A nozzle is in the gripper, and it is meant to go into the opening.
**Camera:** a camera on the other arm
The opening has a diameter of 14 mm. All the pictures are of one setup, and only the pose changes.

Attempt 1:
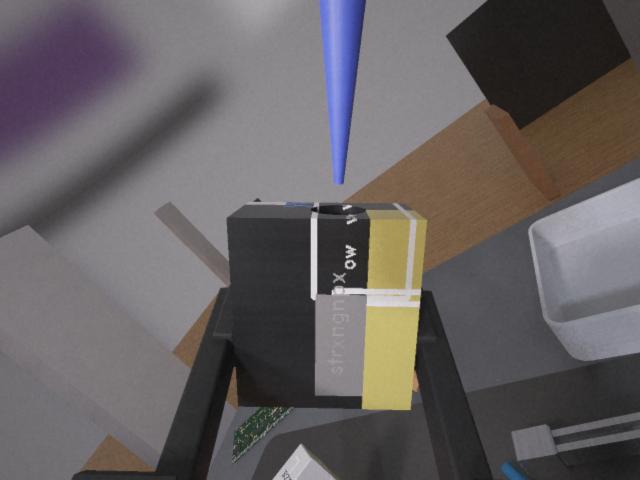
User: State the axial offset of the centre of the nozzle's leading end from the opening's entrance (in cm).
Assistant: 0.61

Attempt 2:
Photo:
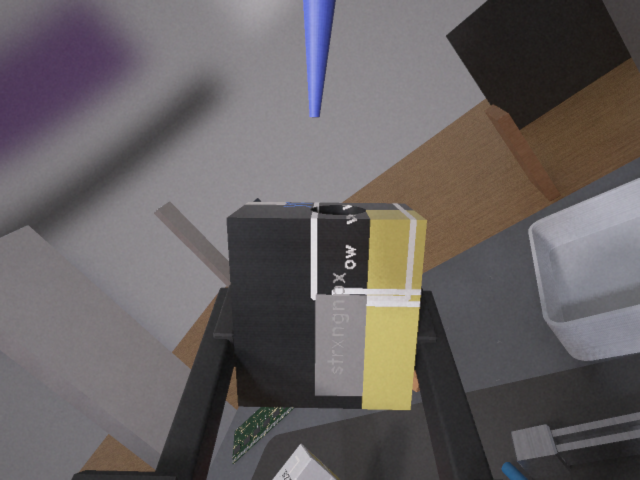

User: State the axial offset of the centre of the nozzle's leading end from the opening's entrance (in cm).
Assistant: 2.21

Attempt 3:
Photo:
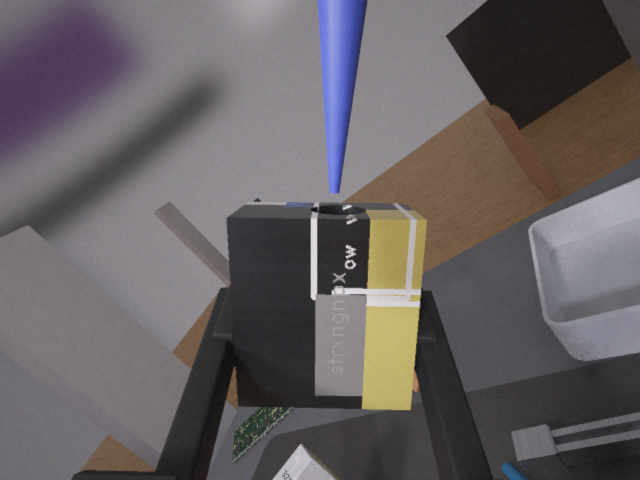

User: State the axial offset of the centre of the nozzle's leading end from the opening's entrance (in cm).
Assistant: 0.45
